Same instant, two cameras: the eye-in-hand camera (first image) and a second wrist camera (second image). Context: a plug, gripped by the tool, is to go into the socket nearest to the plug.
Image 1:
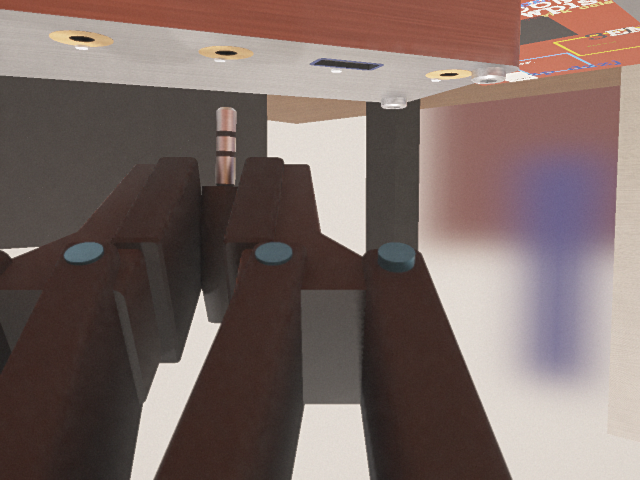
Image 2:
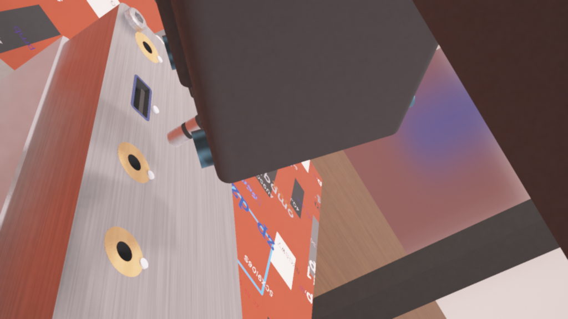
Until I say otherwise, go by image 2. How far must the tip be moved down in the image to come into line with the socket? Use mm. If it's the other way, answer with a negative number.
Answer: -0.1

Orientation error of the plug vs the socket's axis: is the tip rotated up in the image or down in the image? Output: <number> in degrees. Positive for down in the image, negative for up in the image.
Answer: 0

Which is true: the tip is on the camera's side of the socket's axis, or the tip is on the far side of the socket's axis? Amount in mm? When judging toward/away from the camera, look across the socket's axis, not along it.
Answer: 0.0 mm

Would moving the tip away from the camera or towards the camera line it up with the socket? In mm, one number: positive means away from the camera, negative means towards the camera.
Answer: 0.0
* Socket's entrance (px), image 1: (226, 52)
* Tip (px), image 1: (226, 108)
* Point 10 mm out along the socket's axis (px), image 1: (227, 110)
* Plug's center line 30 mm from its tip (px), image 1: (223, 275)
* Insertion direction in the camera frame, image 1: [0.00, -1.00, -0.08]
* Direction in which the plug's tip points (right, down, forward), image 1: [0.02, -1.00, -0.05]
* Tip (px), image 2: (170, 140)
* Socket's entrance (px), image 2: (134, 162)
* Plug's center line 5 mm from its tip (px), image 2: (190, 129)
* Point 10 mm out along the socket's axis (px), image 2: (172, 139)
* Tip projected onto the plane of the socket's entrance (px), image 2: (134, 162)
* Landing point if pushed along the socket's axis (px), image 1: (225, 52)
